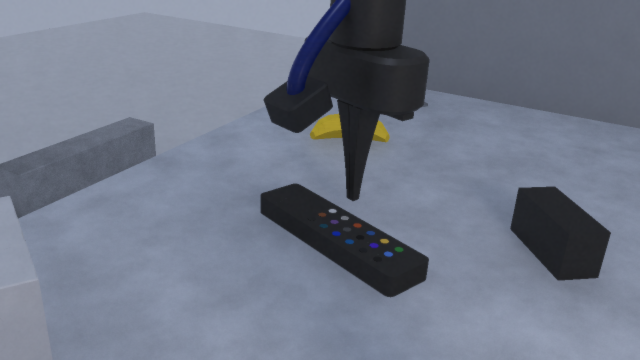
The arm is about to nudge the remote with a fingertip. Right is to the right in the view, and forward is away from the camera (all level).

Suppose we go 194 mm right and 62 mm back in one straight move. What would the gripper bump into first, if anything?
The plastic block
